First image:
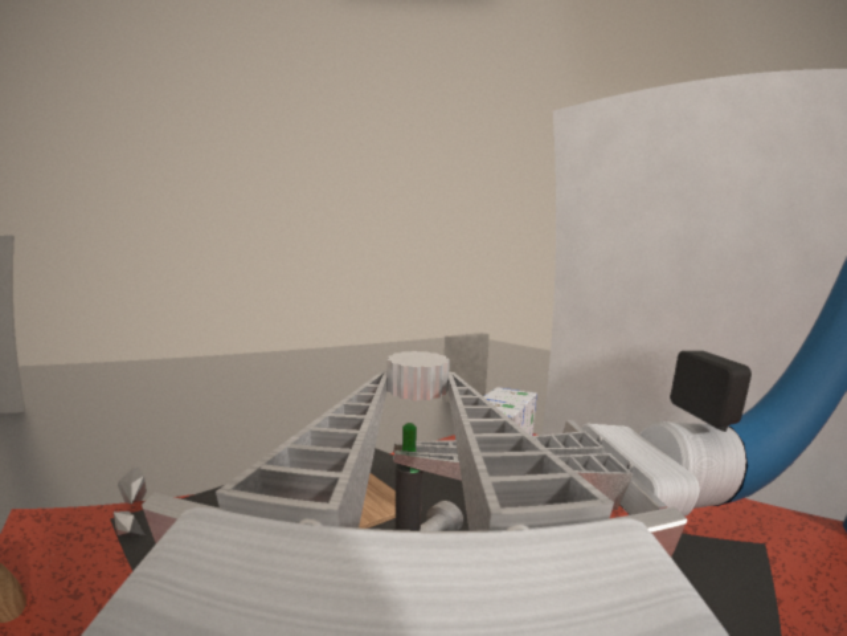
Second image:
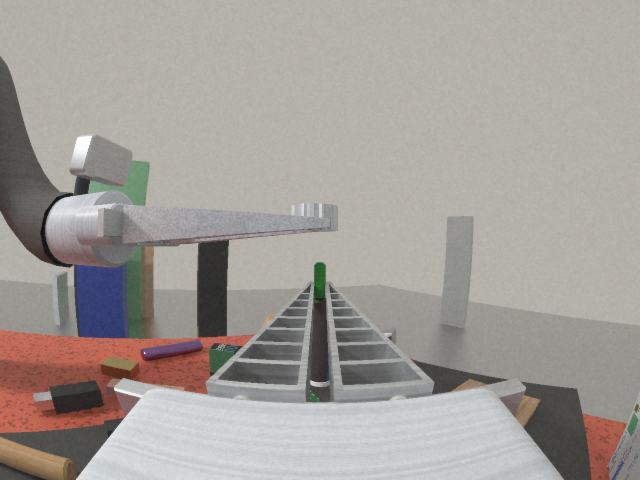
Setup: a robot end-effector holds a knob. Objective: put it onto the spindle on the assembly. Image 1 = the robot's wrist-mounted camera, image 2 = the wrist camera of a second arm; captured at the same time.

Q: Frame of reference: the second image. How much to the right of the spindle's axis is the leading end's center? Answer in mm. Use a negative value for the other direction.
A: -3.1
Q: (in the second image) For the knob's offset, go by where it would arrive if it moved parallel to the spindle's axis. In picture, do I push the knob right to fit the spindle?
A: Yes
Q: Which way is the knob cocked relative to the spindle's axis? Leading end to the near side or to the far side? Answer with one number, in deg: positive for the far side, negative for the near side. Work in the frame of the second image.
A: 0
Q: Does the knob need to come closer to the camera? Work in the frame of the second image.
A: No.
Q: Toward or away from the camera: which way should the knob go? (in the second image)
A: Away from the camera
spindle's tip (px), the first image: (409, 424)
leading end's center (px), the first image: (417, 389)
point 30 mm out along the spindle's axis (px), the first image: (411, 362)
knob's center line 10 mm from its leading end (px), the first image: (418, 368)
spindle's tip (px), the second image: (319, 262)
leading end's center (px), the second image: (314, 230)
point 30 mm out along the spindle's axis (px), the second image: (319, 211)
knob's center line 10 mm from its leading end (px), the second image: (314, 213)
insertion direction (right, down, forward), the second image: [0.00, 1.00, -0.02]
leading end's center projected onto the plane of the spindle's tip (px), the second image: (314, 262)
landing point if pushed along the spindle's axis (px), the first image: (416, 426)
